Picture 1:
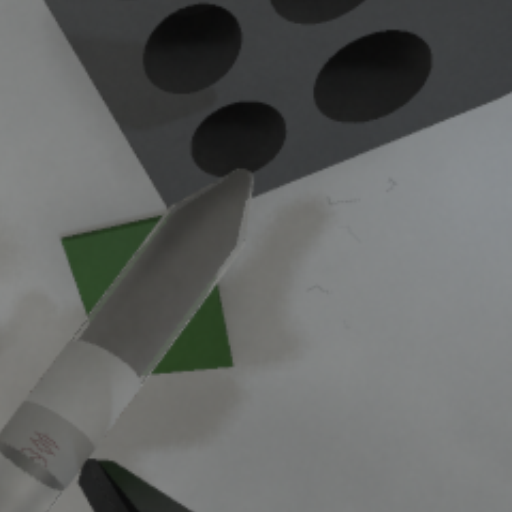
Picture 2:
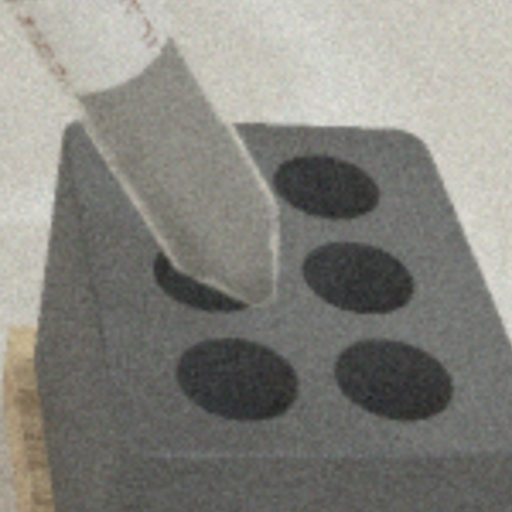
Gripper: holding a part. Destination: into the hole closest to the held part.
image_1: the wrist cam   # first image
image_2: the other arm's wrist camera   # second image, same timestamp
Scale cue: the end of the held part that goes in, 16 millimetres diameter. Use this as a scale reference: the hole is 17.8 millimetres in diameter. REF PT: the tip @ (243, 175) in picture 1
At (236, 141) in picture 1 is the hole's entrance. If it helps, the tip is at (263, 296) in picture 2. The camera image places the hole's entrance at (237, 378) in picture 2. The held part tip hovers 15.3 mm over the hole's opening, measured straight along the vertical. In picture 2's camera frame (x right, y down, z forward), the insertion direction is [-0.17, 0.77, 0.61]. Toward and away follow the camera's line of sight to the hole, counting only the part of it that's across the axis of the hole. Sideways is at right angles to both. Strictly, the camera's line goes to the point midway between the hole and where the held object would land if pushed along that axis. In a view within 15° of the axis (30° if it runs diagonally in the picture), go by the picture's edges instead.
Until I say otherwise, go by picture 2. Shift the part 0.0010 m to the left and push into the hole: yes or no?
No. Tilt the part's back end 29 degrees to the right and 16 degrees away from the viewer, pivoting on its tip. Then make that move, and push it straight in.
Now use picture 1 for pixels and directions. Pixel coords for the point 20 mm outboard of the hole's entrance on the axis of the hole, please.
(238, 189)
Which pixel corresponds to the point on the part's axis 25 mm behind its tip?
(174, 269)
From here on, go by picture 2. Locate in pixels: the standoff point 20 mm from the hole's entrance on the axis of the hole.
(261, 269)
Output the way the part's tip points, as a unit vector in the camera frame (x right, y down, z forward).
[0.37, 0.61, 0.70]
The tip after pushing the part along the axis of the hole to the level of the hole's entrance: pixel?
(244, 379)
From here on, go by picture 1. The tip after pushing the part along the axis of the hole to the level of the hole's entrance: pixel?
(242, 139)
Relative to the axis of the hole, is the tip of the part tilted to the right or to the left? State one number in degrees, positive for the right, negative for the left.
+30
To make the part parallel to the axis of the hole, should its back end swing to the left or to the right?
Right
